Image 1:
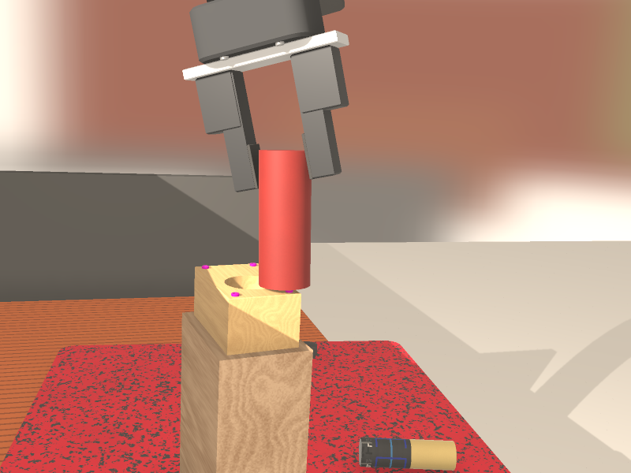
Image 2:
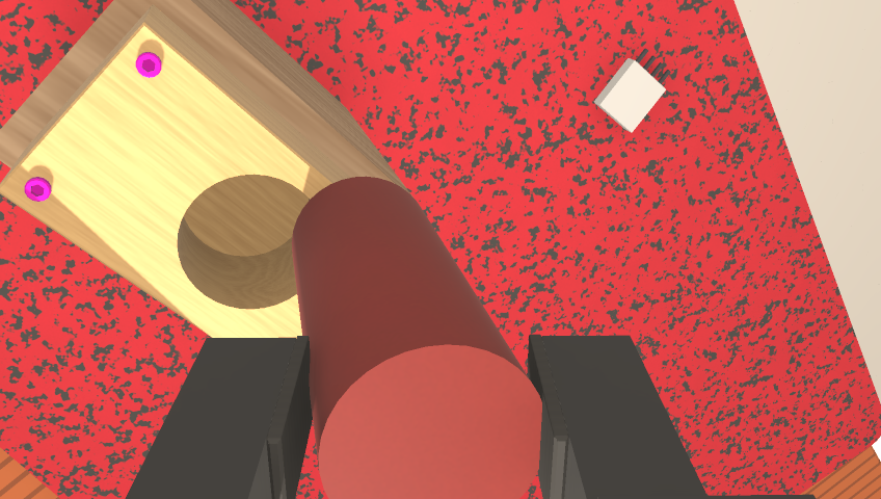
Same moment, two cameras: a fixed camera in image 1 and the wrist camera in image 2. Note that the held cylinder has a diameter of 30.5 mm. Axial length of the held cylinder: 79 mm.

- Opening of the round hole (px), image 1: (250, 282)
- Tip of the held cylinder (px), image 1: (284, 284)
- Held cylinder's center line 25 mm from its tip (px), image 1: (284, 243)
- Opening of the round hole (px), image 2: (253, 244)
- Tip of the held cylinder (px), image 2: (361, 243)
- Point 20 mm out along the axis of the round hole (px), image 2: (259, 282)
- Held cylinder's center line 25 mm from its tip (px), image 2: (377, 287)
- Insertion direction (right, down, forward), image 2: [-0.27, -0.37, 0.89]
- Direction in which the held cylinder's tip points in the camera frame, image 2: [-0.21, -0.35, 0.91]
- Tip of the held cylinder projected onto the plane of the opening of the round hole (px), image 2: (360, 239)
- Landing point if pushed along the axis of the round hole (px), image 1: (284, 288)
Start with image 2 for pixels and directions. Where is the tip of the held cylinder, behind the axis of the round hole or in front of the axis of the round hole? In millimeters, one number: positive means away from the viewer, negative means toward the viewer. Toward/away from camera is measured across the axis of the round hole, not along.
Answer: 6.8
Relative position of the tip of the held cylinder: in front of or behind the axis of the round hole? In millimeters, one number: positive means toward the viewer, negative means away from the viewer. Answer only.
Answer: -6.8
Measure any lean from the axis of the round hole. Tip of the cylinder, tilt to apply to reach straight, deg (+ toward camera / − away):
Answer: 3°
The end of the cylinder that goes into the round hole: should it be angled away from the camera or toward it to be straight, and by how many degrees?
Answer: Toward the camera, 3°
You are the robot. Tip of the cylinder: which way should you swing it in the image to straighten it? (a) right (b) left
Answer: b
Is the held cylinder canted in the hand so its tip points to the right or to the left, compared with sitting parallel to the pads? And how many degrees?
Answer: 11° left
